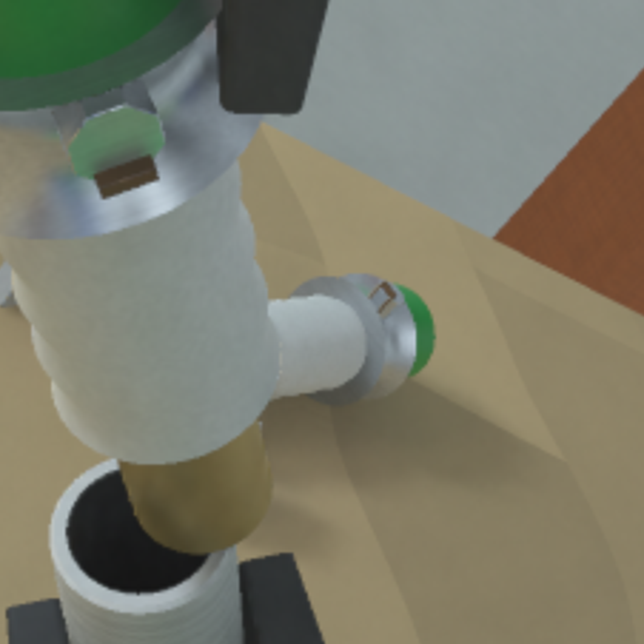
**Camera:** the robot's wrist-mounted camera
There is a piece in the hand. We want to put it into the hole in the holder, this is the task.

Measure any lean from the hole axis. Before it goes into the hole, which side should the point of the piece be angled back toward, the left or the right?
It should be angled back toward the left.
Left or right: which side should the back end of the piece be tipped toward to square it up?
Right
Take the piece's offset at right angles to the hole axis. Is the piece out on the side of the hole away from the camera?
Yes
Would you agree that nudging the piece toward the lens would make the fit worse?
No
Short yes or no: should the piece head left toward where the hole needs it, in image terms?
Yes
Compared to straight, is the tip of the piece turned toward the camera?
No
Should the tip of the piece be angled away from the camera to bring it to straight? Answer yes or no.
no
